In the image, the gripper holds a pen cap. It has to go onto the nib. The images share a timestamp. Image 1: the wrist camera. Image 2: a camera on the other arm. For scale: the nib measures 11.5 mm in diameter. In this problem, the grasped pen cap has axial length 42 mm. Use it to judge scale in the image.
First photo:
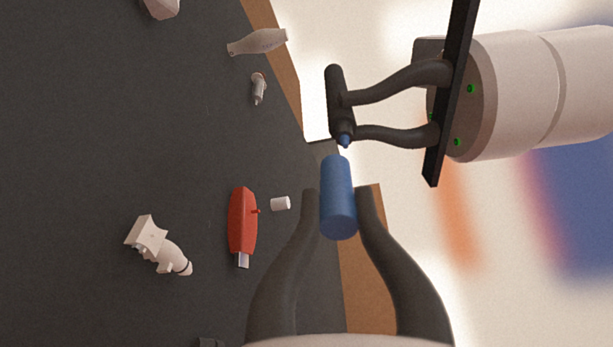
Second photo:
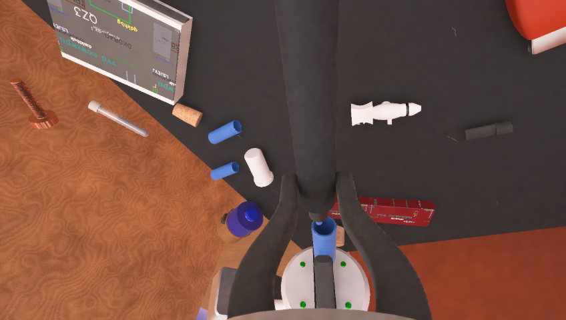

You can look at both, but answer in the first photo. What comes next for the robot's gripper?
Shift the pen cap 7 mm to the right and 2 mm toward the viewer. Then guide it straight on.
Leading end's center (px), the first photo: (335, 166)
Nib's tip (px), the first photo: (345, 146)
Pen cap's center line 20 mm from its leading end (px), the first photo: (336, 191)
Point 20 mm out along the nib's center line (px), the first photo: (349, 168)
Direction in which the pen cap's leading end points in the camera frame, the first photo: [0.05, -0.61, 0.79]
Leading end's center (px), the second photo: (323, 225)
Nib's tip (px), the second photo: (319, 222)
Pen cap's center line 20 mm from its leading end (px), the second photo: (324, 241)
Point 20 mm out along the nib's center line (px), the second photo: (320, 240)
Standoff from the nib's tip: 13 mm
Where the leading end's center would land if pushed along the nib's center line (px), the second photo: (323, 212)
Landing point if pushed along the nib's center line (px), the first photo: (333, 152)

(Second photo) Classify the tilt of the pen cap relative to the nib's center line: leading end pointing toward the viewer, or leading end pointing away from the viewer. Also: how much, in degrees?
1 degree toward

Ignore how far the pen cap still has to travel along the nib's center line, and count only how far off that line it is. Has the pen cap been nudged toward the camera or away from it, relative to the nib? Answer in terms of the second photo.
Away from it

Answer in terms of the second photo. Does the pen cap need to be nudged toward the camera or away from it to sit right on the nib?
Toward it
